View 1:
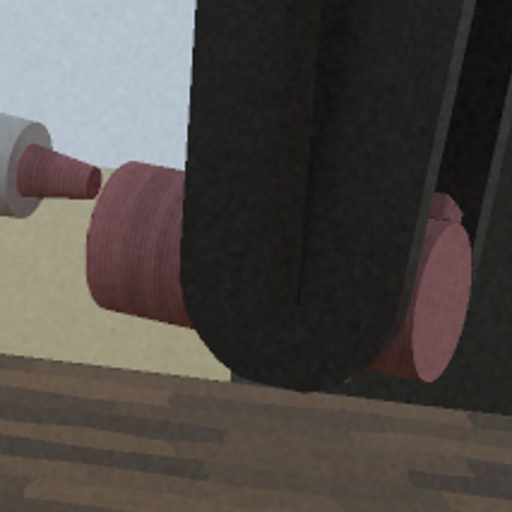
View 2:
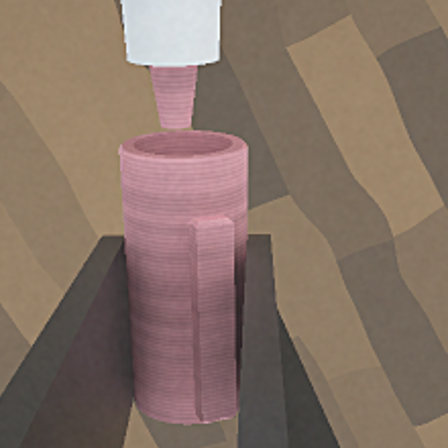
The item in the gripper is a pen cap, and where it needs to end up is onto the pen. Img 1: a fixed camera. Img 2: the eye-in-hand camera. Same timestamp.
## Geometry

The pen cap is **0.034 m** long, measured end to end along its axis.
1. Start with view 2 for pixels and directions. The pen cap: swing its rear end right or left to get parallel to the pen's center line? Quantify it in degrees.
0 deg
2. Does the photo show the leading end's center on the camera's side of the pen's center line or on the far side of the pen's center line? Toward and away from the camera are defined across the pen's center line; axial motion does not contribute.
far side
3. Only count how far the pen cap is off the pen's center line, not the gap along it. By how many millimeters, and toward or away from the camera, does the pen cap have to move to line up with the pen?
5 mm toward the camera.
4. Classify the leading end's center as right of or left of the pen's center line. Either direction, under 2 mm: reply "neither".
neither
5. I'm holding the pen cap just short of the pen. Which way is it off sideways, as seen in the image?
Right.
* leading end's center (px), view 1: (118, 234)
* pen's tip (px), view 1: (94, 183)
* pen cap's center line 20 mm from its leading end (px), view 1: (306, 274)
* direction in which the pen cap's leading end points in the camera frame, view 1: [-0.84, -0.15, 0.52]
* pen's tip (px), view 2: (175, 126)
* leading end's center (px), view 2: (183, 143)
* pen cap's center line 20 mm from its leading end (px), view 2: (188, 300)
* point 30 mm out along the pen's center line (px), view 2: (184, 365)
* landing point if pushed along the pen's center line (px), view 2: (182, 117)
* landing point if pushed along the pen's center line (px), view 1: (90, 229)
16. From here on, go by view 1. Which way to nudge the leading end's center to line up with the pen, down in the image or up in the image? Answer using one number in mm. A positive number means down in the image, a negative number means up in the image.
-5
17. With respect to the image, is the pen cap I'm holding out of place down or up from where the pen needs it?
down
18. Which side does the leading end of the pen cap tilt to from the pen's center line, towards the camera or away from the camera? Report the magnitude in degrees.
0 deg
